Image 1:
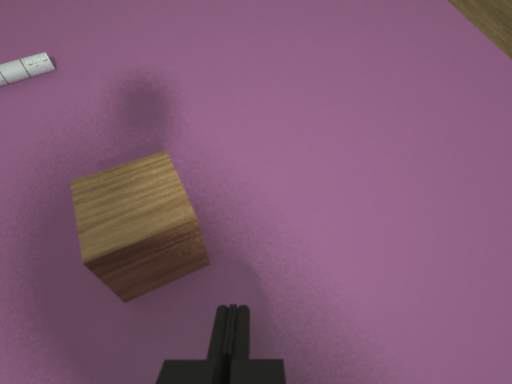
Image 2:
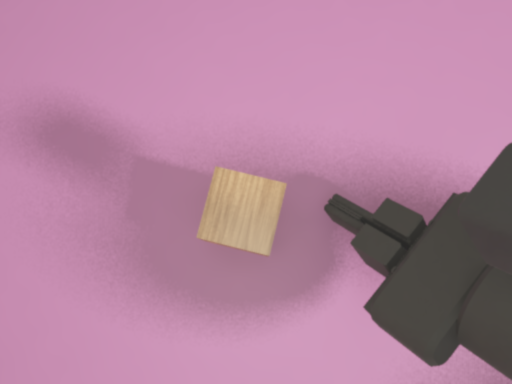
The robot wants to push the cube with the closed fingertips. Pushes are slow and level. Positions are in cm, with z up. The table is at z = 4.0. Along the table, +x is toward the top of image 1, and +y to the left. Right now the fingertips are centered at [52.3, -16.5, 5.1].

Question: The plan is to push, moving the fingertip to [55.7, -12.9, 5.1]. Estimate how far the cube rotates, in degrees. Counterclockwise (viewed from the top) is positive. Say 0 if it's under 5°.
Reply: 0
